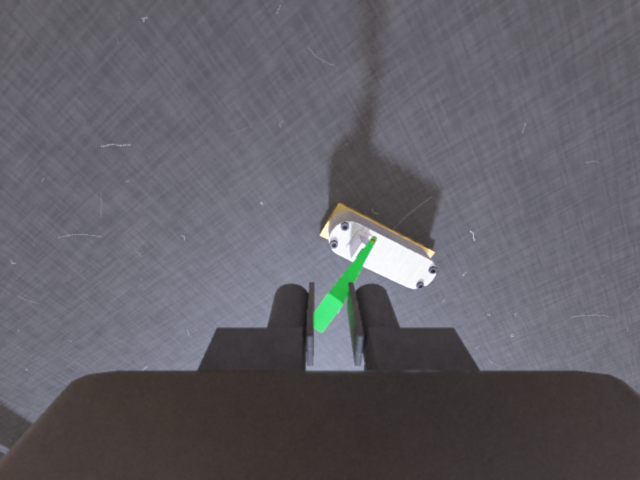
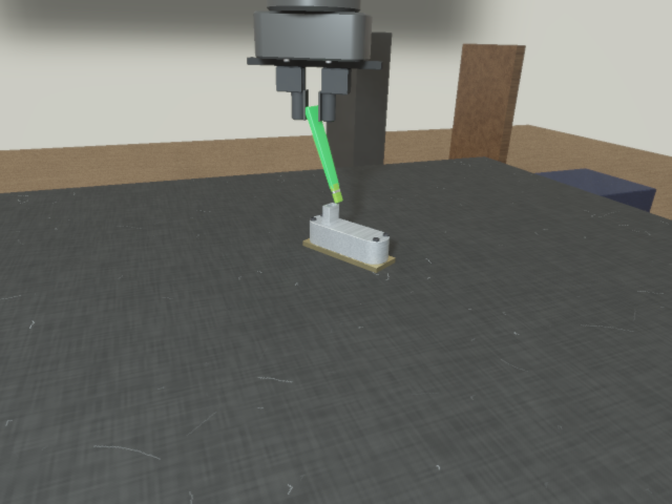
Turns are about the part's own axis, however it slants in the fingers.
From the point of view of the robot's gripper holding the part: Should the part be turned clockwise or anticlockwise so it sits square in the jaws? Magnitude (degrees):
anticlockwise, 29.9 degrees

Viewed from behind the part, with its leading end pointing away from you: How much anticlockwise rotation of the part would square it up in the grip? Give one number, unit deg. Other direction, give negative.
+29.9

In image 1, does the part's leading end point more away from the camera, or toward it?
away
